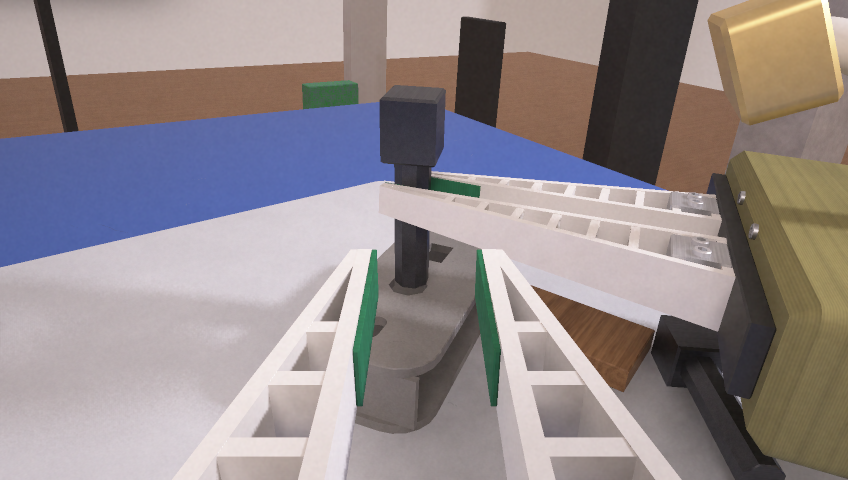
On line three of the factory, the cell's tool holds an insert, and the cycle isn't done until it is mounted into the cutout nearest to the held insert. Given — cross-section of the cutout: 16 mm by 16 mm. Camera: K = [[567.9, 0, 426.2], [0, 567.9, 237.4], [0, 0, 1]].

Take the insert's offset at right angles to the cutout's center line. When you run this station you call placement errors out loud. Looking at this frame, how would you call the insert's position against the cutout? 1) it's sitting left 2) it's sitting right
2

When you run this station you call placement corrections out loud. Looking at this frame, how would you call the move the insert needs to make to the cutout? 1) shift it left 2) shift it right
1

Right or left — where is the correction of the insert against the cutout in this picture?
Left

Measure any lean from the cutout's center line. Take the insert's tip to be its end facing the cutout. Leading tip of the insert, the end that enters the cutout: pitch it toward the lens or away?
Toward the lens

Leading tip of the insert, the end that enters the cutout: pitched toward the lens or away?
Away
